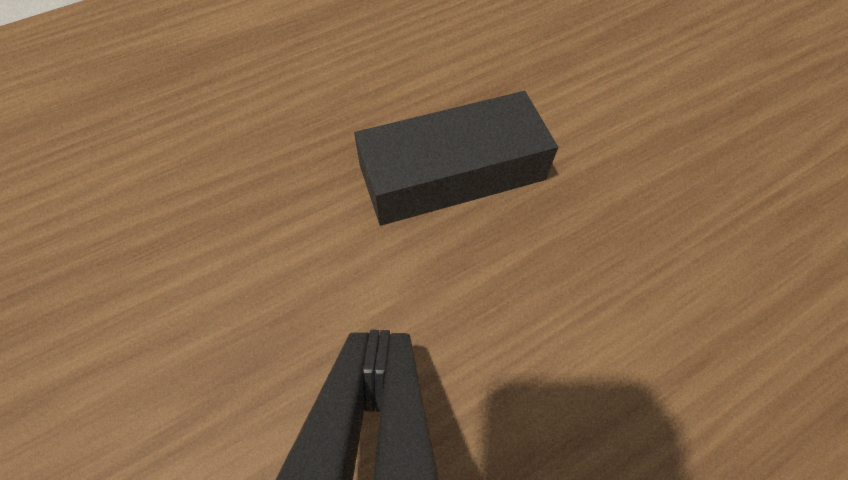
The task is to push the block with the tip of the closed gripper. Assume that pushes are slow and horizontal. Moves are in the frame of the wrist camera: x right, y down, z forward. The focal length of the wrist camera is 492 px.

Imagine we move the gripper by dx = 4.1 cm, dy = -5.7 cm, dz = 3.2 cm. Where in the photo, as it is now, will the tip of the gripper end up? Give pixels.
[523, 141]

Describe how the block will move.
It slides, and turns counterclockwise by about 20° (seen from above).

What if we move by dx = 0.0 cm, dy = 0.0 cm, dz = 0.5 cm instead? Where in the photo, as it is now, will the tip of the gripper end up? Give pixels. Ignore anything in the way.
[382, 344]

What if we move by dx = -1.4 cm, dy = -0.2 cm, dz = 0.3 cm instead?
[326, 337]

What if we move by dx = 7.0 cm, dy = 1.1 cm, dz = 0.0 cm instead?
[667, 392]

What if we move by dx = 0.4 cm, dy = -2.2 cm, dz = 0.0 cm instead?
[397, 258]

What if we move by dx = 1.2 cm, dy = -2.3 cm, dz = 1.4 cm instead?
[428, 252]
